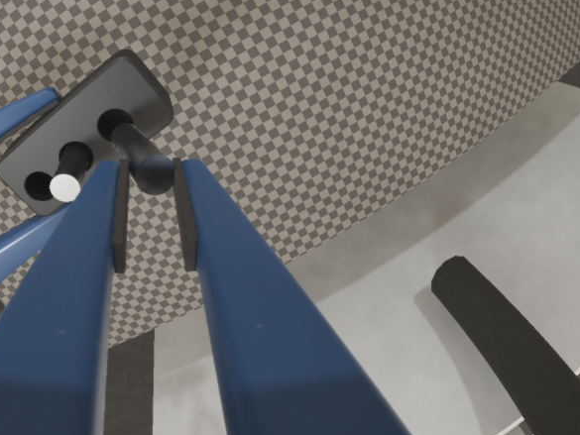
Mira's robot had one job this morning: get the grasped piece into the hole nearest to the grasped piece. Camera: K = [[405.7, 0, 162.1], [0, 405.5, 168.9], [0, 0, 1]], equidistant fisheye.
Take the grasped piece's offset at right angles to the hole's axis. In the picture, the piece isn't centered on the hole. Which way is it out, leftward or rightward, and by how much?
Rightward, 4.5 mm
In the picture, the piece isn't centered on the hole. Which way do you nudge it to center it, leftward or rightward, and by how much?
Leftward, 4.5 mm
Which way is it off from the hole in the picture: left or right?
Right
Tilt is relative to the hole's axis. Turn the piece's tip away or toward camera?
toward
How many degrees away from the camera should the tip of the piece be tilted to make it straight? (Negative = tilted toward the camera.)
-10°
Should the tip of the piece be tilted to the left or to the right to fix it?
The tip should be tilted to the right.
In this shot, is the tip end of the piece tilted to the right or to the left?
It's tilted to the left.
